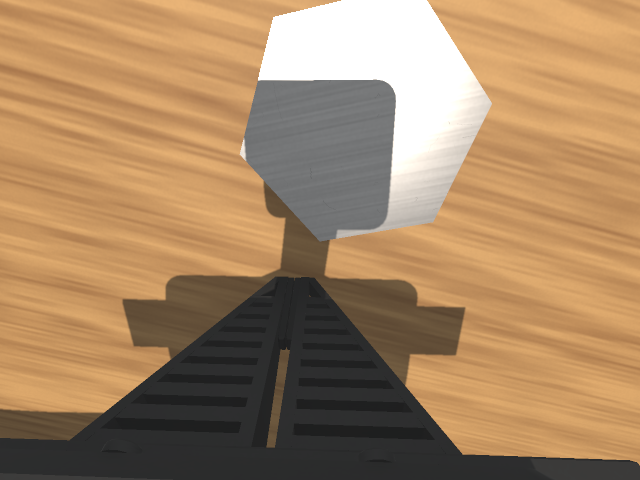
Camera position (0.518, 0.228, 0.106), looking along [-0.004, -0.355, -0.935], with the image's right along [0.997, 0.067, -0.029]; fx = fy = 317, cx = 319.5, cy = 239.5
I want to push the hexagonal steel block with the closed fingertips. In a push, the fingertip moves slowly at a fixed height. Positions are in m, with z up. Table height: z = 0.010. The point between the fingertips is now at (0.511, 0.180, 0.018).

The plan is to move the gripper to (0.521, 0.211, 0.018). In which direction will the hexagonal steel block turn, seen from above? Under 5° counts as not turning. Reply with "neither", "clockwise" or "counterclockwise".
neither
